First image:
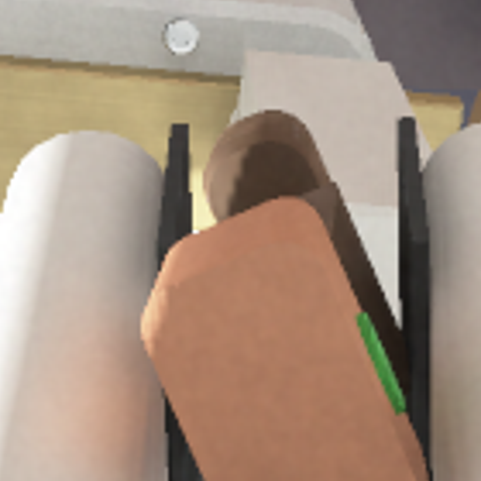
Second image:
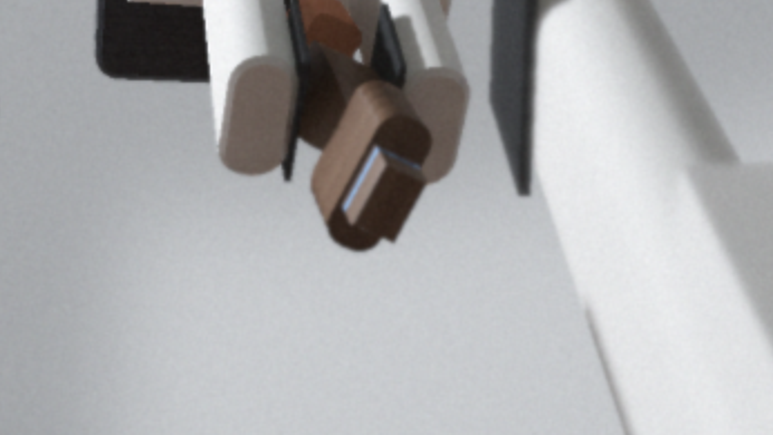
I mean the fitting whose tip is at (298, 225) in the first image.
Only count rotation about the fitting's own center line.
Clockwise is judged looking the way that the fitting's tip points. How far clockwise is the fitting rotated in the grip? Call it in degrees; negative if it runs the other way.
-22

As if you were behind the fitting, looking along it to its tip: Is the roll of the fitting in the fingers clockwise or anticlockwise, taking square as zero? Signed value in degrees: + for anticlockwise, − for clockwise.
22

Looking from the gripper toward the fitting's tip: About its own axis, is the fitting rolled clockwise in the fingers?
no
